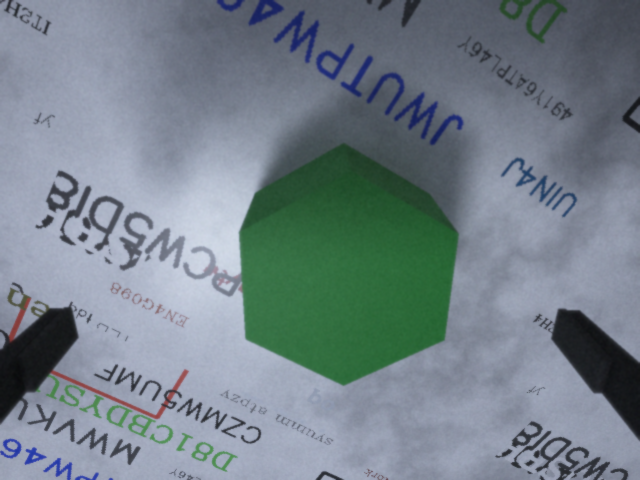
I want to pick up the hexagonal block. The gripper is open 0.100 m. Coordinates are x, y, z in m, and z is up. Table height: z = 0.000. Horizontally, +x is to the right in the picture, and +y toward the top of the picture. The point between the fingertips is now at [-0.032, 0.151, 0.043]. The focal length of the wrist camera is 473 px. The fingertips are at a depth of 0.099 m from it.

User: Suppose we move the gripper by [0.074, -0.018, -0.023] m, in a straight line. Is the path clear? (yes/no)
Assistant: no

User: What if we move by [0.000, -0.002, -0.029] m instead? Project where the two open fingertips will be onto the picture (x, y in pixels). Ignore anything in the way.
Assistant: [129, 266] and [501, 268]

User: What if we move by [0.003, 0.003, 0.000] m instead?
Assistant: [87, 308] and [570, 309]

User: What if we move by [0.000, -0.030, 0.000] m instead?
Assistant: [102, 430] and [529, 431]

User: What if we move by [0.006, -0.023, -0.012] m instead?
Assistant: [142, 373] and [539, 374]

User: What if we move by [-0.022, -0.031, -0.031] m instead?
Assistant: [71, 355] and [411, 356]

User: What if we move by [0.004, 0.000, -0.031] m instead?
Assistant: [146, 258] and [516, 259]

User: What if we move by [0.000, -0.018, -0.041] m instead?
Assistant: [151, 298] and [480, 299]
